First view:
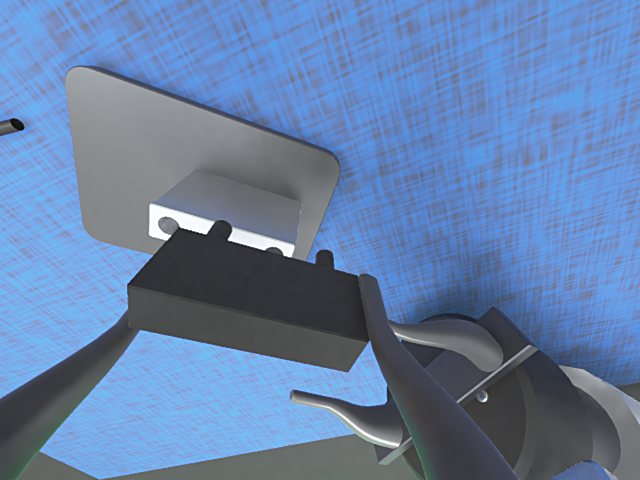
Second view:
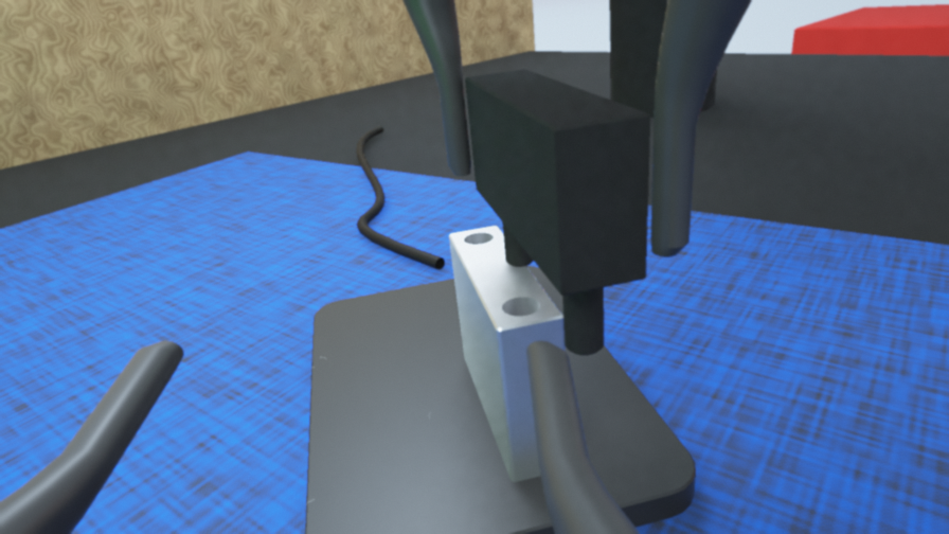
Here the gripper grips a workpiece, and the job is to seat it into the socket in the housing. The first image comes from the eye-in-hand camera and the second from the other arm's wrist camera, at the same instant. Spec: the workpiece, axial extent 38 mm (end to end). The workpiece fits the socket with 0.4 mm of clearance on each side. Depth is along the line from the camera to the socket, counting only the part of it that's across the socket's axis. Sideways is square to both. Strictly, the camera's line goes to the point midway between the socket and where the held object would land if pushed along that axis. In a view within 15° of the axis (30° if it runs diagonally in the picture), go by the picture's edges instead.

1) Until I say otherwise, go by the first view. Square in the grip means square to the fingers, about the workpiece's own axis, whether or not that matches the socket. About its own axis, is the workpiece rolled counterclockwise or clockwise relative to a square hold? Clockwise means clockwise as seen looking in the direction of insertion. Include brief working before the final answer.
Across its leading end, its midline runs from (213, 224) to (332, 258)
Square in the fingers, that would run from (214, 242) to (336, 242)
So it's rolled about 19° clockwise
Answer: clockwise
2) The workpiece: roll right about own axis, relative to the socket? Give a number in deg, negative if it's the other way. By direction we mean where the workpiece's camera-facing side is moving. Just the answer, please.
-1
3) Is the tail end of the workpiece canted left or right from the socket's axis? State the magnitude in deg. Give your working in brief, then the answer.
Leading end at (275, 242)
30 mm back along its center line: (258, 307)
If it were straight, that would be at (258, 307)
The difference has a component of 0.0 px left
At about 4.08 px/mm, that's 0.0 / 4.08 = 0.0 mm
Its tail end leans asin(0.0 / 30) = 0° that way
Answer: 0°
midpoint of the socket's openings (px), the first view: (223, 241)
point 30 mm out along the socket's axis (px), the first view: (186, 306)
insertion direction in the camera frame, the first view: [0.00, -0.53, 0.85]
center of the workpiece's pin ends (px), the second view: (548, 298)
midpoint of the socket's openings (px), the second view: (497, 268)
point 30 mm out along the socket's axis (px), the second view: (484, 127)
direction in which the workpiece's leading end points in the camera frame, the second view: [0.10, 0.90, 0.43]
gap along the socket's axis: 0.2 mm
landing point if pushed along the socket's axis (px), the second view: (548, 298)
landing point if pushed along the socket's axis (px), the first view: (275, 241)
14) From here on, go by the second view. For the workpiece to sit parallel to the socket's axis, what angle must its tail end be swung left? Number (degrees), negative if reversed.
0
